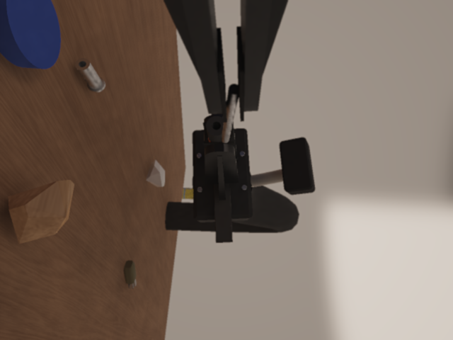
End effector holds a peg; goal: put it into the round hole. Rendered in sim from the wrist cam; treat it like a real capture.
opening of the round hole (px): x=216, y=125
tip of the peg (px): x=225, y=139
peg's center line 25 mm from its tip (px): x=228, y=120
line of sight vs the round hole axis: 21°
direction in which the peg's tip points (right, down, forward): [-0.06, 0.21, 0.98]
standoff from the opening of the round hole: 10 mm
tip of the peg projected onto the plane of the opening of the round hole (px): x=225, y=144
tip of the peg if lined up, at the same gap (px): x=215, y=119
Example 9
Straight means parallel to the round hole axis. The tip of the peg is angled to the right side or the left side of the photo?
It is angled to the left side.
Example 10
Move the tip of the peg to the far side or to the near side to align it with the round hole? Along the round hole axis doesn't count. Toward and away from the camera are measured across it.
far side
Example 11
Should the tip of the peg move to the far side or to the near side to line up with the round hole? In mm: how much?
far side, 11 mm
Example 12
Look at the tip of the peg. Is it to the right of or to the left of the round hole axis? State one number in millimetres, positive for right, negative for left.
4
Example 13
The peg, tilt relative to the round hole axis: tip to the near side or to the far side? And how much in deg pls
0°
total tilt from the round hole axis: 3°
